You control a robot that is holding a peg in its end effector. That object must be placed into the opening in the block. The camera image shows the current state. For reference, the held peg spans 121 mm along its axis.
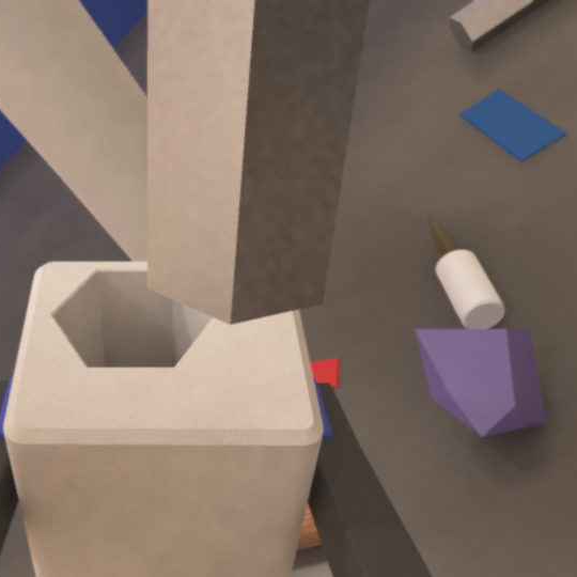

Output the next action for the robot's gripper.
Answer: Swing the peg's back end 8° closer to the camera, pivoting on its tip. Roll it 22° clockwise, as seen from its back end. Move the peg 16 mm left and 23 mm farther from the camera. Then slide it straight in.
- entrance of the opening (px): [133, 314]
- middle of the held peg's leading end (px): [236, 270]
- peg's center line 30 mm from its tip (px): [253, 48]
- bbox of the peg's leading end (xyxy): [149, 228, 322, 322]
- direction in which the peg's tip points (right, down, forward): [0.00, 0.85, 0.53]
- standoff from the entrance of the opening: 30 mm
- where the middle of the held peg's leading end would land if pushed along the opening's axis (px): [224, 411]
